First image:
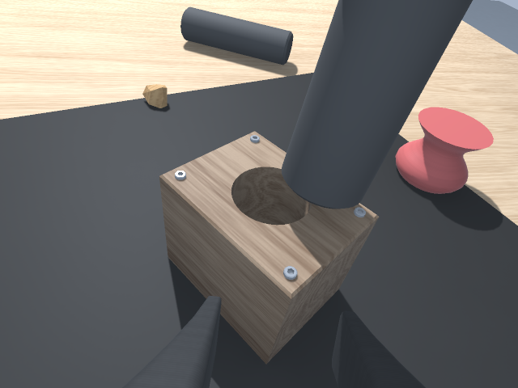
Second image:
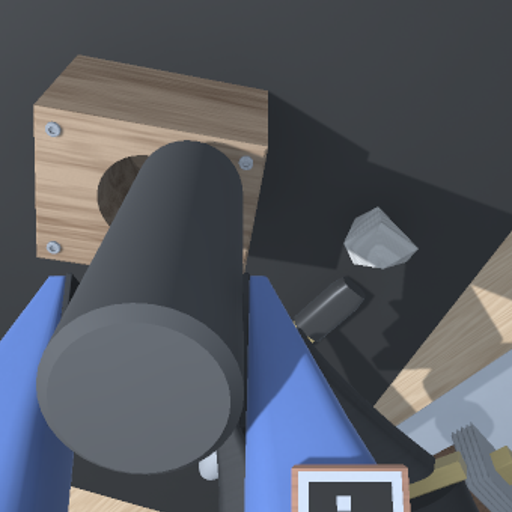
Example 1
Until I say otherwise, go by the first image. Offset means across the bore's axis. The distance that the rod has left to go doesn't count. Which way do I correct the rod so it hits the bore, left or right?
left

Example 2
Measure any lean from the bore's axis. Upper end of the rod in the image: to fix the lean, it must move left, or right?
left

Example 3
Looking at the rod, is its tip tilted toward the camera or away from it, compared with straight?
toward

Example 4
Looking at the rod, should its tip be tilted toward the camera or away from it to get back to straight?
away

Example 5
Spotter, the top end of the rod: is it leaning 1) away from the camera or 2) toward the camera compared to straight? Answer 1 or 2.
1
